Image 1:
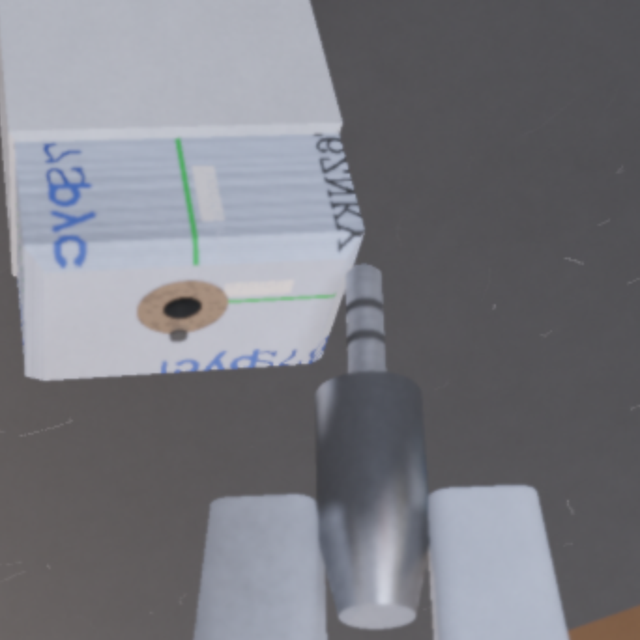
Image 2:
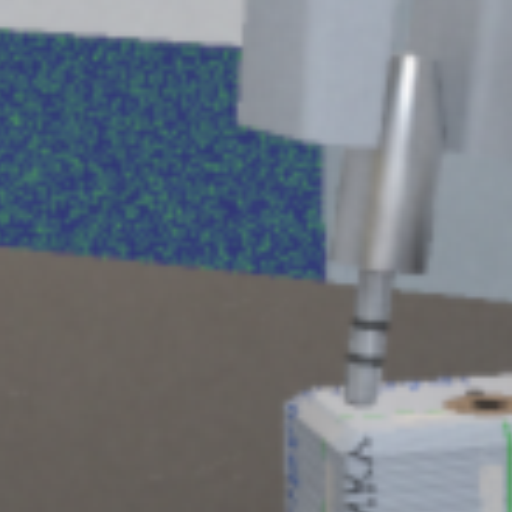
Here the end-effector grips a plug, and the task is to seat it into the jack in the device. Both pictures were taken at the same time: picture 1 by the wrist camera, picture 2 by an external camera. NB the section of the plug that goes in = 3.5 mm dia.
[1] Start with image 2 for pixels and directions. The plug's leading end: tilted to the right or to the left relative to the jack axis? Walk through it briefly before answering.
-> Leading end at (359, 405)
30 mm back along its center line: (399, 105)
If it were straight, that would be at (354, 106)
The difference has a component of 44.6 px to the right
At about 10.22 px/mm, that's 44.6 / 10.22 = 4.4 mm
Its rear end leans asin(4.4 / 30) = 8° that way, so its leading end points to the left
Final answer: Left

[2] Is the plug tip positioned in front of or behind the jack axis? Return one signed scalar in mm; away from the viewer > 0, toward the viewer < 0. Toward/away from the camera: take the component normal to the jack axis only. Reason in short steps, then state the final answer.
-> Image 2: leading end at (359, 405), jack at (489, 405)
Image 1: leading end at (363, 271), jack at (182, 307)
Let g be the gap along the axis, d the offset away from image 2's camera, and s the offset to the right in image 2
s ≈ -13.0 mm
In image 2 it looks 0.0 mm out along the axis: 0.97 g + 0.23 d = 0.0
In image 1 it looks 17.9 mm across the axis (right is positive): -0.46 d - 0.89 s = 17.9
Solving: g = 3.3 mm, d = -13.8 mm
Final answer: -13.8

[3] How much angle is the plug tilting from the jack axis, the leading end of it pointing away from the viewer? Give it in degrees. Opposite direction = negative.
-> -5

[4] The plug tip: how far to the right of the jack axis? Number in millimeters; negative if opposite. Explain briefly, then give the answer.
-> Leading end at (359, 405), jack at (489, 405)
Gap along the axis ≈ 3.3 mm
Pushed straight in, it lands at (359, 437)
Its miss has a component of 130.0 px to the left
Scale that way ≈ 9.99 px/mm
Offset = 130.0 / 9.99 = 13.0 mm
Final answer: -13.0

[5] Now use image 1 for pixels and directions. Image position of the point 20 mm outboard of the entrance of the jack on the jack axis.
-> (211, 481)

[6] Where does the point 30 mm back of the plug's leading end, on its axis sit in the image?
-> (375, 561)

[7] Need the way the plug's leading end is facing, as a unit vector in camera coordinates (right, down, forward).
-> [0.01, -0.87, 0.50]

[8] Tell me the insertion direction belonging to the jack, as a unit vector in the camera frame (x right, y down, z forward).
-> [-0.16, -0.84, 0.51]

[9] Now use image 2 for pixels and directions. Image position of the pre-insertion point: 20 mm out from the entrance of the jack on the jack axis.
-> (487, 212)

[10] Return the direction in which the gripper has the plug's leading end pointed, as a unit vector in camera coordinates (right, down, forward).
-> [-0.13, 0.99, 0.07]

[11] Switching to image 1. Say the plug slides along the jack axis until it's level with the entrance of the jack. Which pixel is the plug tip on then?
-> (356, 244)

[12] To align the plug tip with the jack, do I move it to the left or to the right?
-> Left

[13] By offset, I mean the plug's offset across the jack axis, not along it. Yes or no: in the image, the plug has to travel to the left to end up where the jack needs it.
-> Yes
